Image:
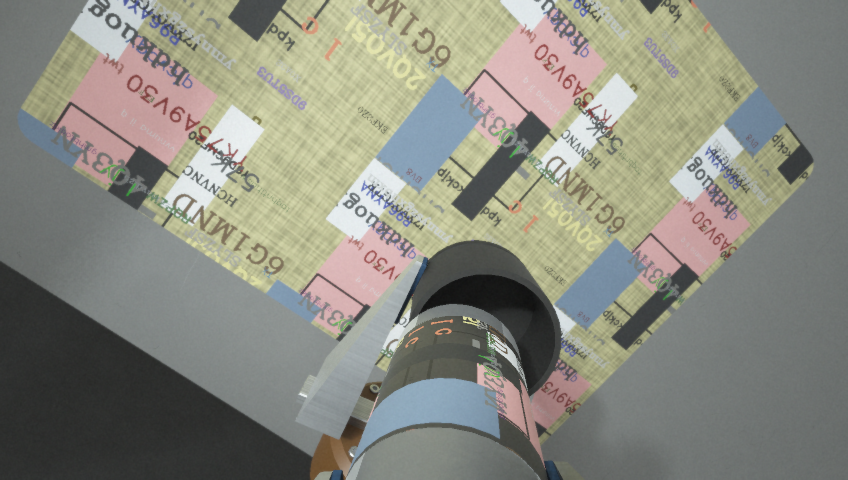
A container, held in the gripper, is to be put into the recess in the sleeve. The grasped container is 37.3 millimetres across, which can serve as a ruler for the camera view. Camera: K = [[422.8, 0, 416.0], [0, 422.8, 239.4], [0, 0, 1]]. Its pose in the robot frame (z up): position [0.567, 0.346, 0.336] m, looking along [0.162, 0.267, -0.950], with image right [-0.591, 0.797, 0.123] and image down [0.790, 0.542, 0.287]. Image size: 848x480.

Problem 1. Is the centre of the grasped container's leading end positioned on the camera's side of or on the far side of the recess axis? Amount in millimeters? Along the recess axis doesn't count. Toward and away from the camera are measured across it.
Far side, 3.9 mm
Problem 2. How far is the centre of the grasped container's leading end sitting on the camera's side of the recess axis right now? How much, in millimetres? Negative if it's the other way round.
-3.9
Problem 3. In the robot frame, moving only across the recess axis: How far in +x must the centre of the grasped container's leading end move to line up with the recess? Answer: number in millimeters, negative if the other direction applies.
-8.9
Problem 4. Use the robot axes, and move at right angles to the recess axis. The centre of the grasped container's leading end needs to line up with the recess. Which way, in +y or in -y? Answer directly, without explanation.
+y
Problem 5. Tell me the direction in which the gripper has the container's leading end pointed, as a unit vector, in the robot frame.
[-0.09, 0.24, -0.97]
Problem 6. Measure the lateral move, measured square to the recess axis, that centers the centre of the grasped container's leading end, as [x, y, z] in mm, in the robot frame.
[-8.9, 3.2, 1.0]
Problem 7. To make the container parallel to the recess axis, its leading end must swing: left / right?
Left
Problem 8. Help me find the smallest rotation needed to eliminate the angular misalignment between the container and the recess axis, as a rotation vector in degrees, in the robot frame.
[-3, -3, 0]
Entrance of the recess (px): [483, 342]
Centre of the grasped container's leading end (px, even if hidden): [456, 359]
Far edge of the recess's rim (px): [492, 404]
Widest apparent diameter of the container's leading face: 110 px
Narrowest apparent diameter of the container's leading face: 99 px
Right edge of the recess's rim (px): [554, 332]
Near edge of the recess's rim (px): [473, 275]
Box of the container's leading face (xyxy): [402, 308, 512, 408]
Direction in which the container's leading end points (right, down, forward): [0.13, -0.22, 0.97]
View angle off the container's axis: 28°
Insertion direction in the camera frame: [0.05, -0.22, 0.98]
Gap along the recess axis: 1.4 mm
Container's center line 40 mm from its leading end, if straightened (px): [464, 452]
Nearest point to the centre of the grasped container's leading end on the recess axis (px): [483, 344]
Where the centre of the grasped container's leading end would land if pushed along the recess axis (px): [456, 357]
